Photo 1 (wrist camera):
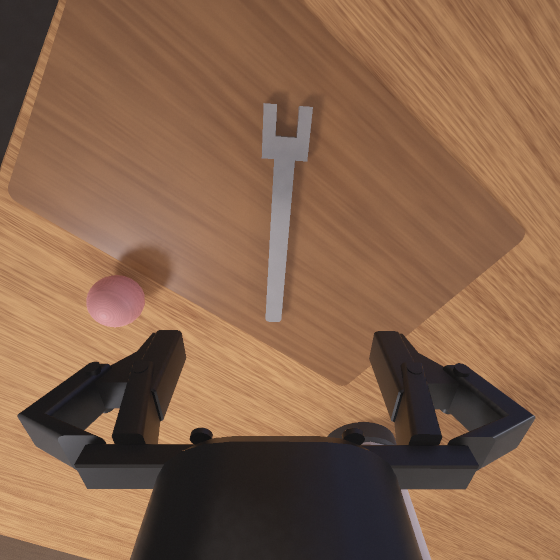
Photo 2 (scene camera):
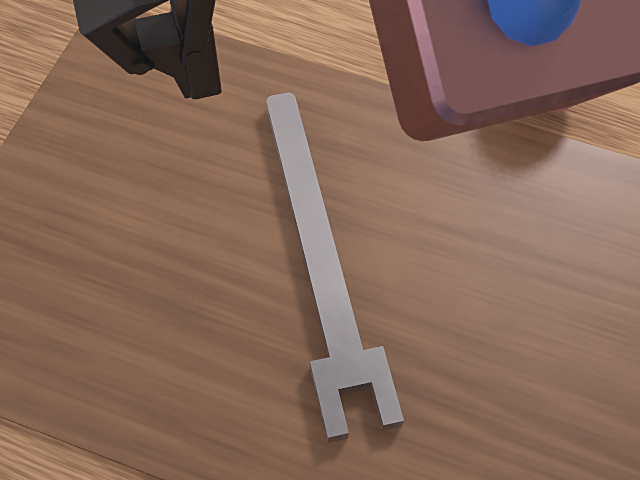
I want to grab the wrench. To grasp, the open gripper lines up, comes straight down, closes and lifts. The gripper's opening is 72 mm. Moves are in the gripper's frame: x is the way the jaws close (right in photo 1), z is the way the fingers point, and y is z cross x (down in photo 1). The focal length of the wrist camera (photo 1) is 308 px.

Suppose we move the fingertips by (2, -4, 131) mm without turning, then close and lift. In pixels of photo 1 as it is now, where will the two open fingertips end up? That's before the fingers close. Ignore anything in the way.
(233, 223) and (329, 224)

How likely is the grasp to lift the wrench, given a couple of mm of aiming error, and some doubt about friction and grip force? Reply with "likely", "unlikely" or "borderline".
unlikely

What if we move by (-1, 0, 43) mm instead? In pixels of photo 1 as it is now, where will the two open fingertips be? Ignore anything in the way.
(206, 288) and (348, 289)

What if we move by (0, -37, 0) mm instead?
(168, 258) and (388, 260)
